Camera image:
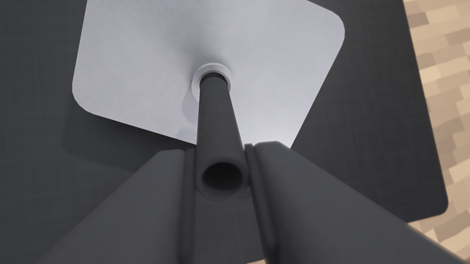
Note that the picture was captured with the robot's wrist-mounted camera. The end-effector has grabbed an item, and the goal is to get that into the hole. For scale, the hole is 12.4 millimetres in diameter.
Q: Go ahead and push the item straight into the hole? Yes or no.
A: Yes. It's lined up and straight, so guide it straight in.

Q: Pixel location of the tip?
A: (214, 90)

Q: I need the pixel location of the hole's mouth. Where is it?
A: (213, 87)

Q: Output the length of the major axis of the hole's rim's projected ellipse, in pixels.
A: 29 px

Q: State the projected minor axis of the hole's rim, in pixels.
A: 28 px

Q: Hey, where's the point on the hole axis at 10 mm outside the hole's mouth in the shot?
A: (214, 93)

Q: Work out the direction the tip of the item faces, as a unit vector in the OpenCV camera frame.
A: [-0.09, -0.40, 0.91]

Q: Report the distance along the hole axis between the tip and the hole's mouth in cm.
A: 0.67 cm

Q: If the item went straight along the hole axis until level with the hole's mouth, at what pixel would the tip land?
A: (213, 86)
